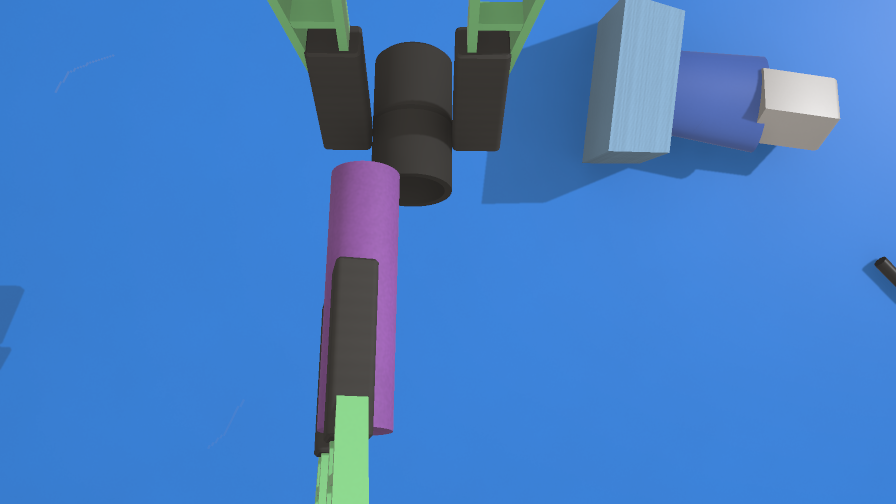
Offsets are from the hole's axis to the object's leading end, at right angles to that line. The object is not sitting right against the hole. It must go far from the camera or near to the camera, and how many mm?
Far from the camera, by 7.3 mm.
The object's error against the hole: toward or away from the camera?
Toward
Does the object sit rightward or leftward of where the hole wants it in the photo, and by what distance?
Leftward, 10.0 mm
